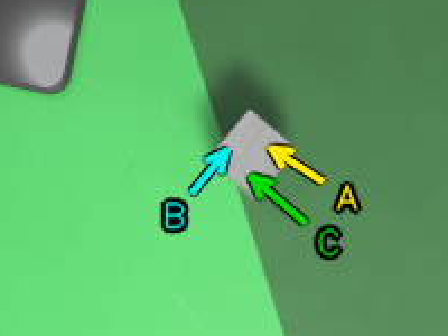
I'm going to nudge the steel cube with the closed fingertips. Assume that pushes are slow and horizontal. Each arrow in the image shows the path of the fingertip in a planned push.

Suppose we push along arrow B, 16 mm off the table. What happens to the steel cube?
It slides, and turns clockwise by about 35° (seen from above).
